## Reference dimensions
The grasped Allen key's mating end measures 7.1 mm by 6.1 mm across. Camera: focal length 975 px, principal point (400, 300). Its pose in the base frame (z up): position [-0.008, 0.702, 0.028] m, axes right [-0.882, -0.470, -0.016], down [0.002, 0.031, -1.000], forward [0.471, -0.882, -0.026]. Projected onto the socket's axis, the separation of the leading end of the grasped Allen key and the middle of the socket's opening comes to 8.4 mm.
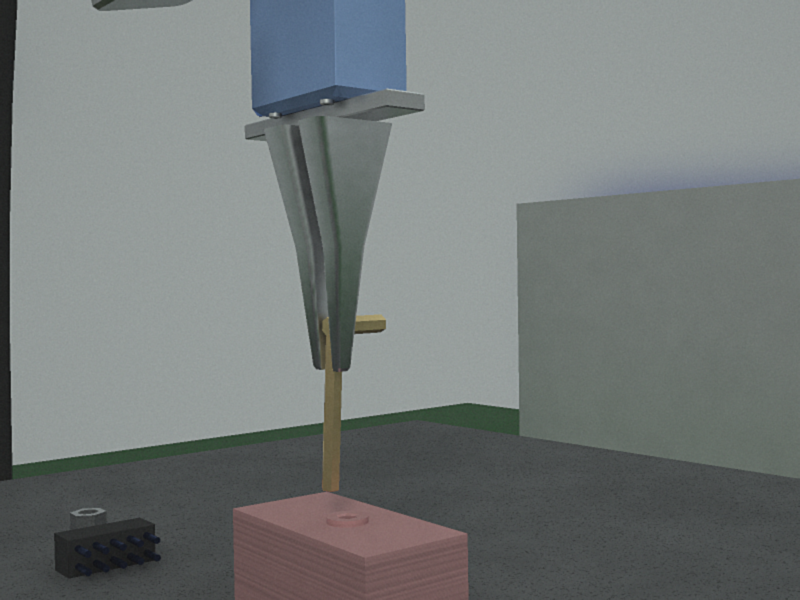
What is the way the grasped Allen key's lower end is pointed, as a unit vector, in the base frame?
[0.07, -0.04, -1.00]
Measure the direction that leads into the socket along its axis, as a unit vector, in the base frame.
[0.00, 0.00, -1.00]
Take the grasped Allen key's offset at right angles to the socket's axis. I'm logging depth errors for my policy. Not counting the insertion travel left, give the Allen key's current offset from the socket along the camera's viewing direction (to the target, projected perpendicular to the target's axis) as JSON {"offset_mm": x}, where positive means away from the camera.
{"offset_mm": 7.1}
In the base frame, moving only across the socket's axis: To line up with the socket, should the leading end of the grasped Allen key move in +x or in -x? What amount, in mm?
-x, 9.0 mm
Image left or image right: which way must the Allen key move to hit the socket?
Image right
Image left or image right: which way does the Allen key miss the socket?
Image left
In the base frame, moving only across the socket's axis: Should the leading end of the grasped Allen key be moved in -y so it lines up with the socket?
no
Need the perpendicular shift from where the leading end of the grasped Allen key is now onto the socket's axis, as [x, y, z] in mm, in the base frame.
[-9.0, 2.7, 0.0]
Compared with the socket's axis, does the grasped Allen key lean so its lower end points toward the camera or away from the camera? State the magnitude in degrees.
away, 4°
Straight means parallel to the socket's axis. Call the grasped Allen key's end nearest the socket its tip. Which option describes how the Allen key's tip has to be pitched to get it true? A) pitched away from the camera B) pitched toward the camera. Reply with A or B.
B
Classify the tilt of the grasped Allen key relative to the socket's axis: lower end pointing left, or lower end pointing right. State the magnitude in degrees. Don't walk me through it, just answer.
left, 3°
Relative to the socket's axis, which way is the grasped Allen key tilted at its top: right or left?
right
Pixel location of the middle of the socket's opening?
(347, 516)
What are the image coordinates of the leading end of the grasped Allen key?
(330, 489)
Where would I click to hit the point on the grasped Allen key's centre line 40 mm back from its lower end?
(333, 385)
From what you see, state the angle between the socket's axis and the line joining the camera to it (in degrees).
76°
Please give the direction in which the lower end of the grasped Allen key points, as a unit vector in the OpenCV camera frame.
[-0.03, 1.00, 0.09]
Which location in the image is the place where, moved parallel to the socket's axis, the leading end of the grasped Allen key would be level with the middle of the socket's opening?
(330, 511)
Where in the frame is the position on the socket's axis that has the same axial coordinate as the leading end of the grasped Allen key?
(347, 493)
